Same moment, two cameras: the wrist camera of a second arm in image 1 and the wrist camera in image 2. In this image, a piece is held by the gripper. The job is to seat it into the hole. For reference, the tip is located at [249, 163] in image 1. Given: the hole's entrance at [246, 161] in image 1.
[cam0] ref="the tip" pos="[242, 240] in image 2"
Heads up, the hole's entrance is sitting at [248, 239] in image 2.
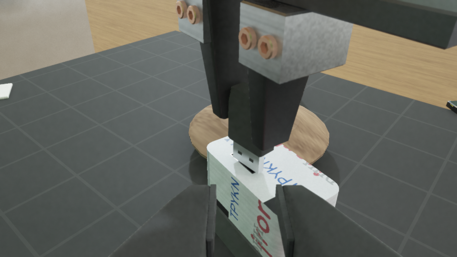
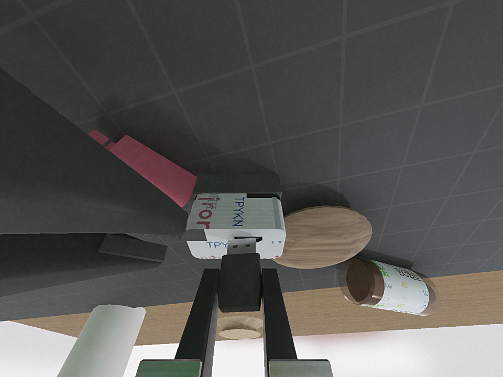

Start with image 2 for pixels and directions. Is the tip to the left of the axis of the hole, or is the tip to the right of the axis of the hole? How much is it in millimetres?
Left, 3.0 mm
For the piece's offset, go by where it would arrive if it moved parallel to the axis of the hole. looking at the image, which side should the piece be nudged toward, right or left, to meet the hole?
right
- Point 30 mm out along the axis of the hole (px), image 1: [249, 93]
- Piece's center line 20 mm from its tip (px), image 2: [240, 281]
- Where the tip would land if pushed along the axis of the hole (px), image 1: [249, 166]
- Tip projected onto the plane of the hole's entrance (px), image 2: [242, 238]
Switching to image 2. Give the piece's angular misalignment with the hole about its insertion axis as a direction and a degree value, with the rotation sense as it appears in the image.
anticlockwise 7 deg
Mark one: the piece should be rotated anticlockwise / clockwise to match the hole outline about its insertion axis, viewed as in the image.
clockwise
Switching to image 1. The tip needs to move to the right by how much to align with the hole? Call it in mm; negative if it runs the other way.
-1.2
